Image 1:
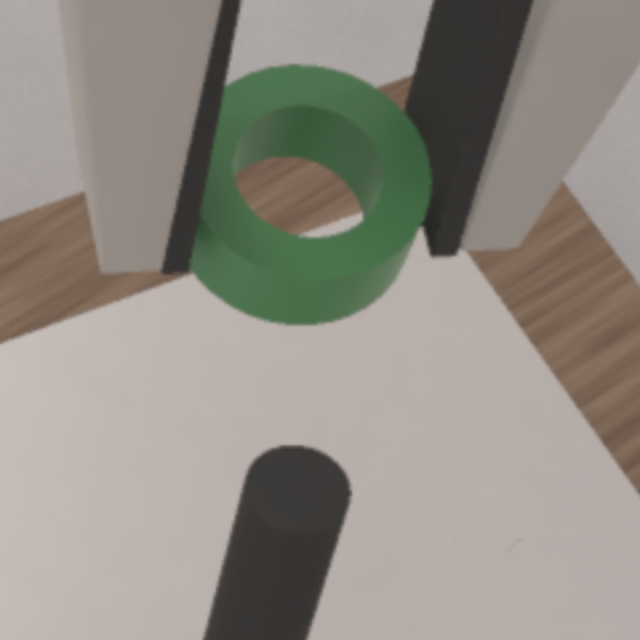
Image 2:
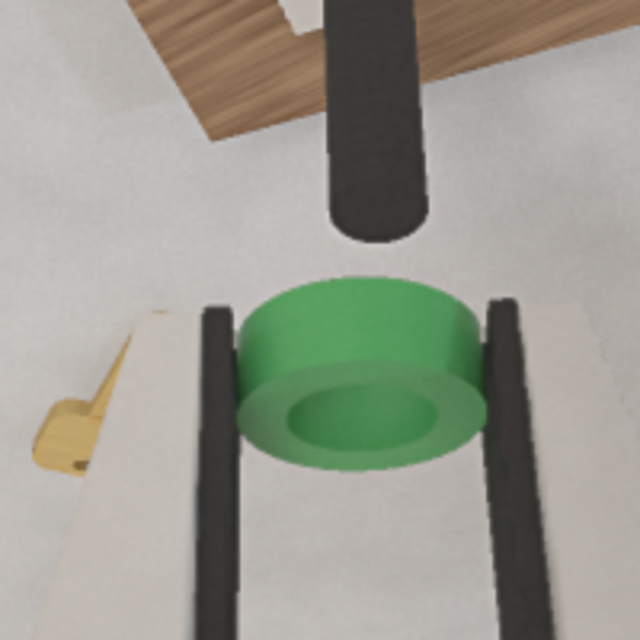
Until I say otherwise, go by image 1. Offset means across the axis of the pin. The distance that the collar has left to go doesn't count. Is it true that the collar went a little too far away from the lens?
Yes

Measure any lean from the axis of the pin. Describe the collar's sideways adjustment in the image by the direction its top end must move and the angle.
Left, 3.1°

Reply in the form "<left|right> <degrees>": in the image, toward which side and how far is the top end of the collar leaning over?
right 3.1

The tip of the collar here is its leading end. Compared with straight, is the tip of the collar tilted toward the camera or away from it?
The tip is tilted 7.8° away from the camera.

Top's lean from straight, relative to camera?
7.8° toward the camera.

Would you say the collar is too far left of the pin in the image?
Yes
